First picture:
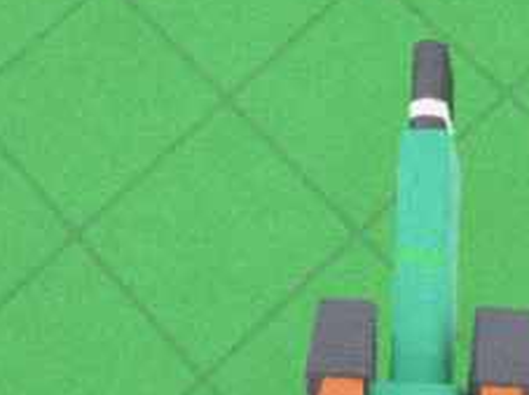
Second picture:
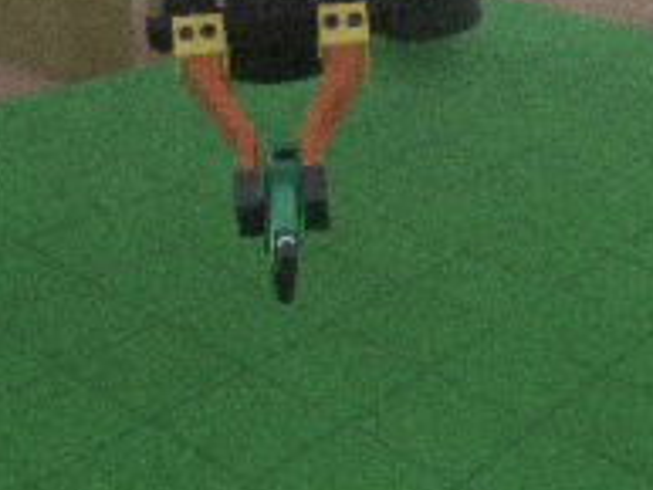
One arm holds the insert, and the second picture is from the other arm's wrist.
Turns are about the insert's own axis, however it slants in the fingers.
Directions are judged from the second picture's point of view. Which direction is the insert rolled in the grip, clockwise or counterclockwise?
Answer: Clockwise
